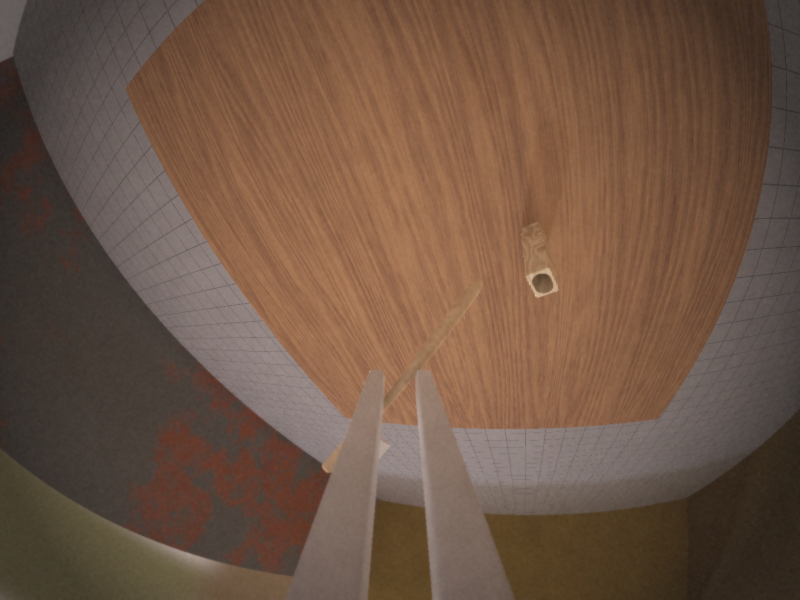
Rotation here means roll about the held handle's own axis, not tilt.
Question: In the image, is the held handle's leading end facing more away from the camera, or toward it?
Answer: Away
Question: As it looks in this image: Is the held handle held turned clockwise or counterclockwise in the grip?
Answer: Counterclockwise
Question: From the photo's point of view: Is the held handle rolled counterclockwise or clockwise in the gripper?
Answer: Counterclockwise
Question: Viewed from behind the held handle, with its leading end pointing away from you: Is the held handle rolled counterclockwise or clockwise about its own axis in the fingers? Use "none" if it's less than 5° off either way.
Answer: Counterclockwise
